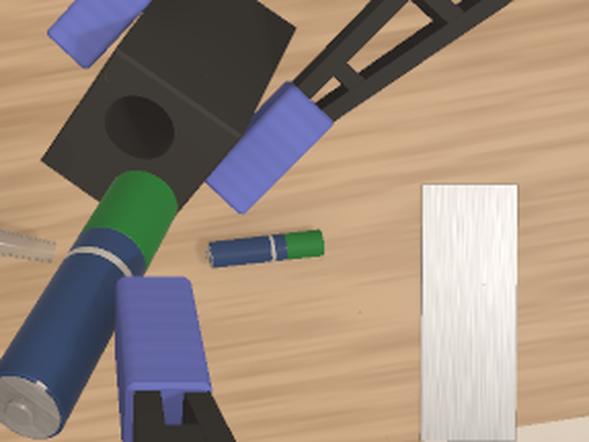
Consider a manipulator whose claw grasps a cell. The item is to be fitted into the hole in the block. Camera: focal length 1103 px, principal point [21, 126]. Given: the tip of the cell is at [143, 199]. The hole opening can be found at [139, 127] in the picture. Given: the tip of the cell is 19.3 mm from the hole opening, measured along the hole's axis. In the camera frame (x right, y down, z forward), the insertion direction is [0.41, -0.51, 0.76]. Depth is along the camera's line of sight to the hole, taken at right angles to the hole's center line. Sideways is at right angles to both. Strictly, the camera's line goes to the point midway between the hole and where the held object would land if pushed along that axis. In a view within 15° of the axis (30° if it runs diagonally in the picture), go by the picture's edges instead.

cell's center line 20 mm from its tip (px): [95, 282]
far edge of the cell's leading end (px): [130, 220]
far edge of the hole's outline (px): [124, 152]
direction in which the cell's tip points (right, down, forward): [0.41, -0.51, 0.76]
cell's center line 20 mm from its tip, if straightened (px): [95, 282]
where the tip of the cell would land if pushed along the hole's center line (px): [182, 132]
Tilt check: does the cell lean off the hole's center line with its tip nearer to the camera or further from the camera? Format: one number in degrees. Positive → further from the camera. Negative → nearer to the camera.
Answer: 0
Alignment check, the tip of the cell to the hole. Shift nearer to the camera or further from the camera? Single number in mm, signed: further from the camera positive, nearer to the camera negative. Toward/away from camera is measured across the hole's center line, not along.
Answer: 4
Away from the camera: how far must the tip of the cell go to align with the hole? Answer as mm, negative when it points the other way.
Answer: 4
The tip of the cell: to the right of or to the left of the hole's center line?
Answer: right
